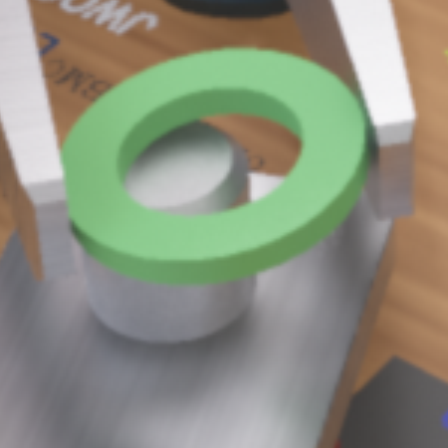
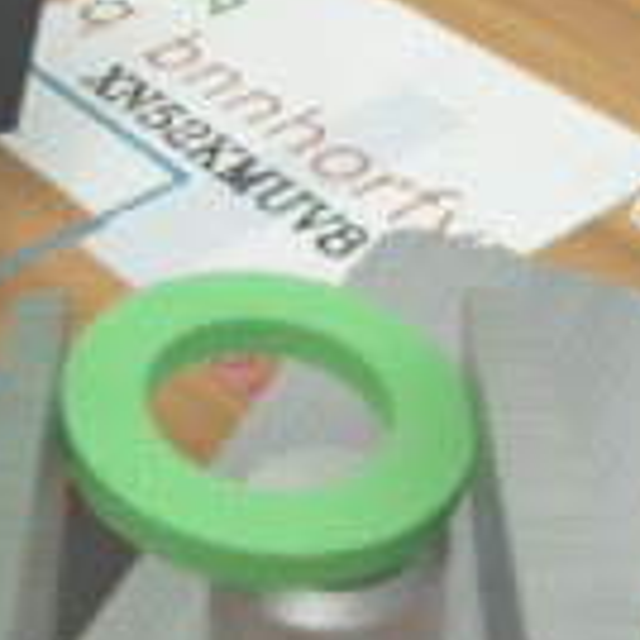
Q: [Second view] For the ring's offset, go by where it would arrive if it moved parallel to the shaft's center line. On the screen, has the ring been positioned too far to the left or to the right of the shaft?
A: It has been positioned too far to the left.

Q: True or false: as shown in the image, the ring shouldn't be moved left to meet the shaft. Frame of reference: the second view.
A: True

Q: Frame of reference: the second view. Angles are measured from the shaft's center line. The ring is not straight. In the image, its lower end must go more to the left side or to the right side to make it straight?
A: right

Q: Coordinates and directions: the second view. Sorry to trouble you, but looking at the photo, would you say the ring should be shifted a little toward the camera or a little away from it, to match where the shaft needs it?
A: toward

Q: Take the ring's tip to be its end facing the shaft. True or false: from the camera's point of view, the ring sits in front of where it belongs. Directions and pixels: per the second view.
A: False

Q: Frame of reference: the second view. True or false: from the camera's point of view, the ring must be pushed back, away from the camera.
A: False
